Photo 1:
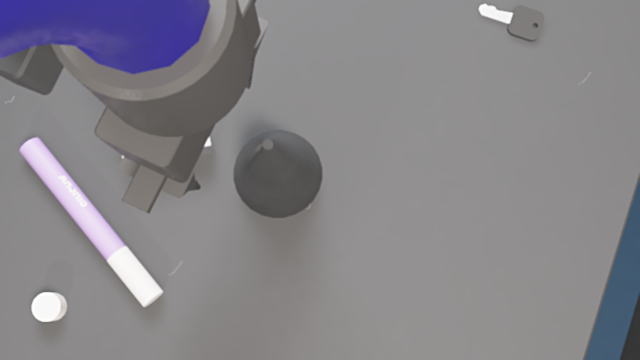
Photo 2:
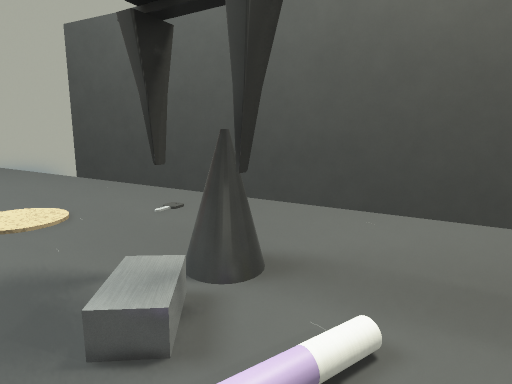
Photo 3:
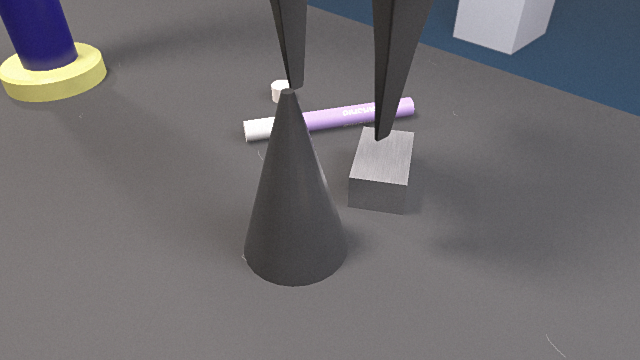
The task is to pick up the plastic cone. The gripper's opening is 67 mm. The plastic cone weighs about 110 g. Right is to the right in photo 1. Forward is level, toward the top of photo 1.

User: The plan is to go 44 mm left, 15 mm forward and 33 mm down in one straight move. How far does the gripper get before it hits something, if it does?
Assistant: All the way
